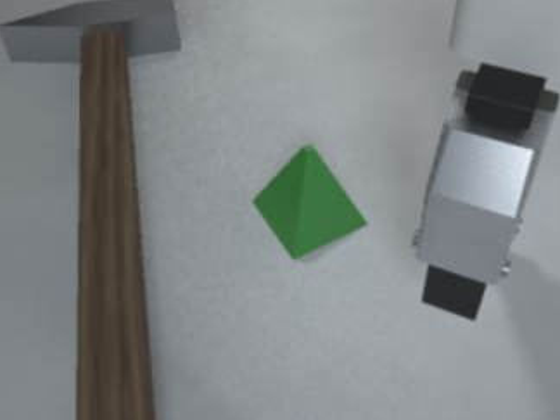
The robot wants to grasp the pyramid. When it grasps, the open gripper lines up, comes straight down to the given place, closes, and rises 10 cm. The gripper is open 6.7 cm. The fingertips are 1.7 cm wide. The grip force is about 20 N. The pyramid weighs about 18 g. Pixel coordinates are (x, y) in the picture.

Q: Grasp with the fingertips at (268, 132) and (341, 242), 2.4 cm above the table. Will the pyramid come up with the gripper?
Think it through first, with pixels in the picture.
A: Way in: clear.
The fingers overlap it by 1.6 cm from their tips.
Width at the pads: 1.7 cm
Once gripped, the pads press on it about 25° from head-on.
Weight: about 18 g
Center of mass: (308, 196), 0.2 cm horizontally from the middle of where it's gripped
The pads can hold that.
Answer: Yes.
